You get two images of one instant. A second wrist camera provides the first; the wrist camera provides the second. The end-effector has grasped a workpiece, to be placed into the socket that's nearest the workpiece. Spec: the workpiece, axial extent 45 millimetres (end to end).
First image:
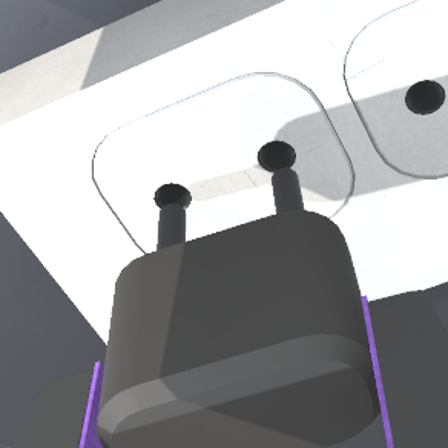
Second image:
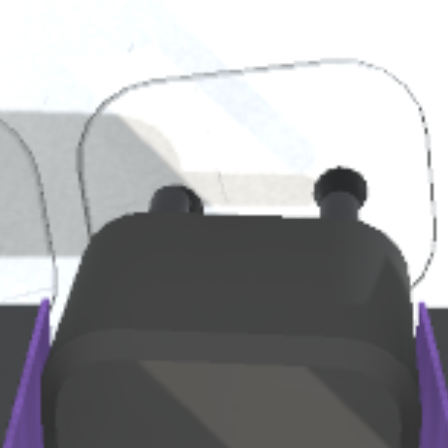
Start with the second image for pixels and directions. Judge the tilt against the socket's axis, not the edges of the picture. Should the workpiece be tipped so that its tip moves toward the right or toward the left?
Its tip should move toward the left.
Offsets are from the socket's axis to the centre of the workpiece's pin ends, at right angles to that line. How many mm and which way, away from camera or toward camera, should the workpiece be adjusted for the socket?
1.2 mm away from the camera.
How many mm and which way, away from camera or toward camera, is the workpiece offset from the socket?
1.2 mm toward the camera.
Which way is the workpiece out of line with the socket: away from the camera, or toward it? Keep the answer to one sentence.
It is out of line toward the camera.
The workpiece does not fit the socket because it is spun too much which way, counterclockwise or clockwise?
clockwise
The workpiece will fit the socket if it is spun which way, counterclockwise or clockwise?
counterclockwise
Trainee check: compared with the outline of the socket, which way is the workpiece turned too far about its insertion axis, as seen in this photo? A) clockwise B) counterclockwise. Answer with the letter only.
A
